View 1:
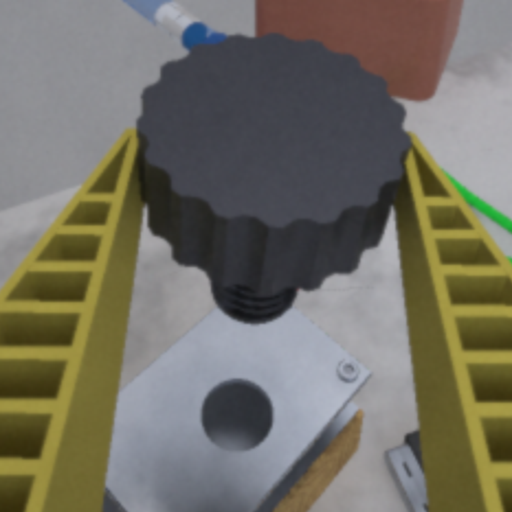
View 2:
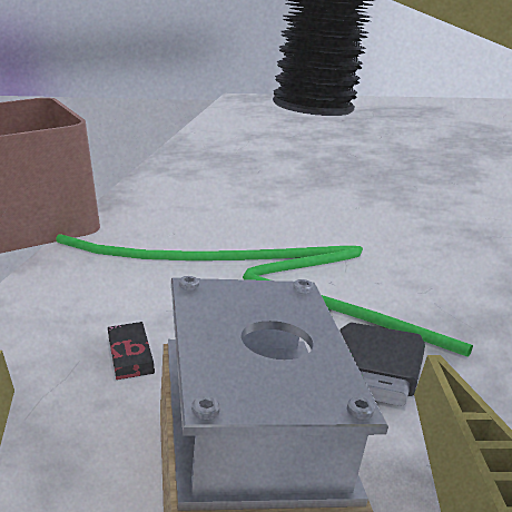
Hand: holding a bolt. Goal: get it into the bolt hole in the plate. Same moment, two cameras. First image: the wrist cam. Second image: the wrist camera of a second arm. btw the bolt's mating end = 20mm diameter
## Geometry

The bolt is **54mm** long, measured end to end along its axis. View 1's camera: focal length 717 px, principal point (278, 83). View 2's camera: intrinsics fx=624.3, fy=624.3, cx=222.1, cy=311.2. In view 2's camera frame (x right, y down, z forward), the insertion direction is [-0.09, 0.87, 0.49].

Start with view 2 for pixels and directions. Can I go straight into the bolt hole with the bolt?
Yes. It's lined up and straight, so guide it straight in.
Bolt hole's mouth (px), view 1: (237, 414)
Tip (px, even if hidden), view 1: (253, 286)
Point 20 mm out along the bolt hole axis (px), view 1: (241, 380)
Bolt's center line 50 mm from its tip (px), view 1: (273, 130)
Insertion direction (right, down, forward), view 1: [-0.09, 0.75, 0.66]
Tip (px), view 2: (312, 106)
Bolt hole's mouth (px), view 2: (277, 339)
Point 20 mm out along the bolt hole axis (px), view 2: (286, 277)
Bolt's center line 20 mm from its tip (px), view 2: (327, 13)
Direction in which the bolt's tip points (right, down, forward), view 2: [-0.09, 0.87, 0.49]
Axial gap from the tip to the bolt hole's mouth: 64.9 mm
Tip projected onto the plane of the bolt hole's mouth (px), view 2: (276, 339)
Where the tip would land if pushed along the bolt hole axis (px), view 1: (237, 414)
